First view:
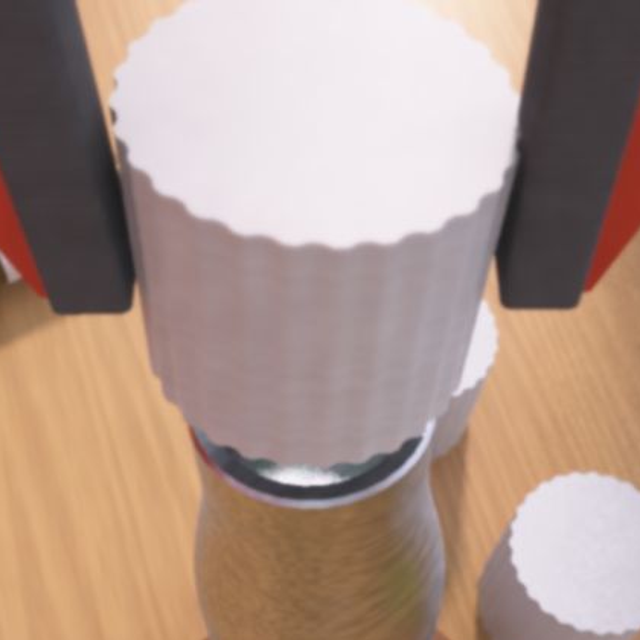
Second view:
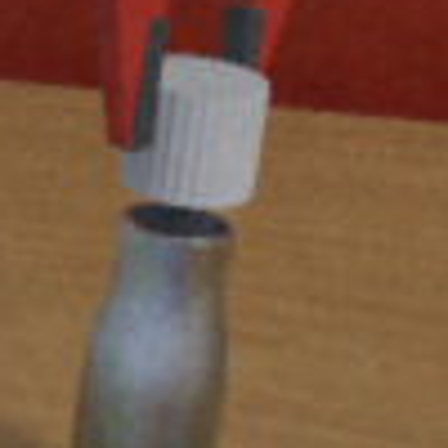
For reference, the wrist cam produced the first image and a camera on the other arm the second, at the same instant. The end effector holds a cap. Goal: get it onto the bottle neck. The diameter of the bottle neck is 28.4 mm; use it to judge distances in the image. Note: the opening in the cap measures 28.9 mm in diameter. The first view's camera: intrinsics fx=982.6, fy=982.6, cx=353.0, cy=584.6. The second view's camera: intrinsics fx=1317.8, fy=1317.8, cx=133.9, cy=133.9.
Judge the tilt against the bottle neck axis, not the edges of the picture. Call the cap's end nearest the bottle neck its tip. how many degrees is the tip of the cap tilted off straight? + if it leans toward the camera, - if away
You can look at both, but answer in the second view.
-4°
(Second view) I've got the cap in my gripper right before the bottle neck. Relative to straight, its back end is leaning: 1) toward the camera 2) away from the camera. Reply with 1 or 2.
1
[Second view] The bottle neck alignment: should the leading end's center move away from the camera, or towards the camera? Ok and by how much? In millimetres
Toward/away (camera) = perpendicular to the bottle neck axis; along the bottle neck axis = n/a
0.0 mm
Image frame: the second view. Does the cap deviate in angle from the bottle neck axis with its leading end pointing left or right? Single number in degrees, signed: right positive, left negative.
1
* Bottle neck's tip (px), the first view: (311, 398)
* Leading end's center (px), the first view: (308, 338)
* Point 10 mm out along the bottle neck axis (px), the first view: (308, 337)
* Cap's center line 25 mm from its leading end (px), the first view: (318, 124)
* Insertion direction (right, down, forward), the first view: [-0.01, 0.46, 0.89]
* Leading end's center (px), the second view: (185, 182)
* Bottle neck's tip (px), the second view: (179, 220)
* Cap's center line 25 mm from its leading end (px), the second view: (199, 84)
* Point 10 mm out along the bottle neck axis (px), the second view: (185, 181)
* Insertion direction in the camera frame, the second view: [-0.14, 0.96, 0.26]
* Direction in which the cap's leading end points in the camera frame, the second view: [-0.12, 0.94, 0.33]
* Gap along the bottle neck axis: 9.8 mm
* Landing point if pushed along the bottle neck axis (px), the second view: (179, 220)
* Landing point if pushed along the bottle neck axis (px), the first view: (311, 397)
